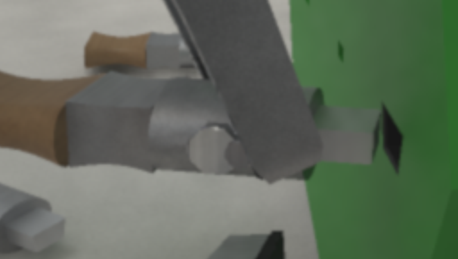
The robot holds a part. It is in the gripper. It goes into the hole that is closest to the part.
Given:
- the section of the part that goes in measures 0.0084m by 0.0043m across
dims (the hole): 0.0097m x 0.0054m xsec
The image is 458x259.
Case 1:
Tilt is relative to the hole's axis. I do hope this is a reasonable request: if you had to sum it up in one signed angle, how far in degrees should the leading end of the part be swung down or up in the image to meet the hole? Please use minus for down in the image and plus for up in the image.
+8°
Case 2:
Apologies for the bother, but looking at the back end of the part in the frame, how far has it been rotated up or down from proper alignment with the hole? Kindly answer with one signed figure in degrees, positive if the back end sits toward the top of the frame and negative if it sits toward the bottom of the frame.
+8°
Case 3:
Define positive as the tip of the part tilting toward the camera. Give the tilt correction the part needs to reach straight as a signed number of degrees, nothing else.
-19
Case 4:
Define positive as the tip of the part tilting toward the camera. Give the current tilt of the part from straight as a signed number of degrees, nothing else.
19
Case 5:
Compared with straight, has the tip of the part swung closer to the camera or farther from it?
closer
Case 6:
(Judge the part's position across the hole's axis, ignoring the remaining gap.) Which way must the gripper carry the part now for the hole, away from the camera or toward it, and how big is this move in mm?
Away from the camera, 5 mm.
